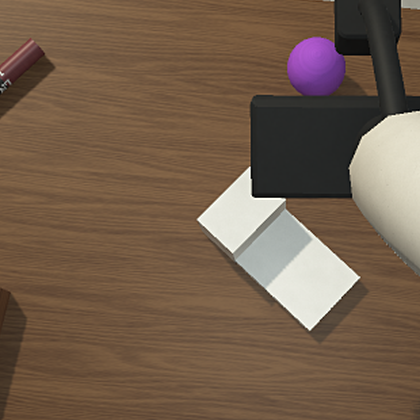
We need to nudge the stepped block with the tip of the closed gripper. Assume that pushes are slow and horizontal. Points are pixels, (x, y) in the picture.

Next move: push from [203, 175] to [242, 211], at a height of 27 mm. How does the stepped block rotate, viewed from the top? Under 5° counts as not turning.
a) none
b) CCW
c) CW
a
